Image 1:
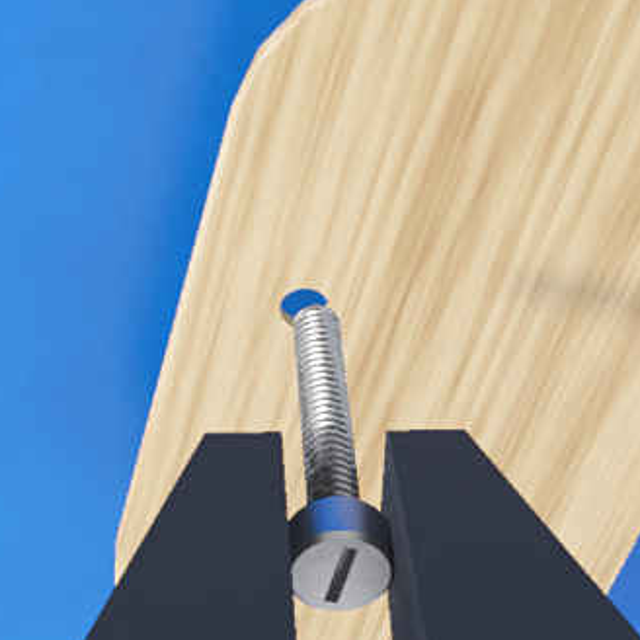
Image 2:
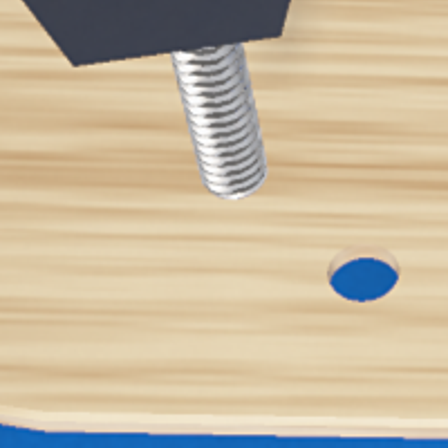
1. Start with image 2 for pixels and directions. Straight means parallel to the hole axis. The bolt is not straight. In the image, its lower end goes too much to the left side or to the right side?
right
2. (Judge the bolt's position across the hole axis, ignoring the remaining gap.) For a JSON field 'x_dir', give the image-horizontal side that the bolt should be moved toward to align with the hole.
right
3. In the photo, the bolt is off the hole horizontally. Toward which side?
The left side
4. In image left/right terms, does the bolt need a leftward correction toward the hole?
No
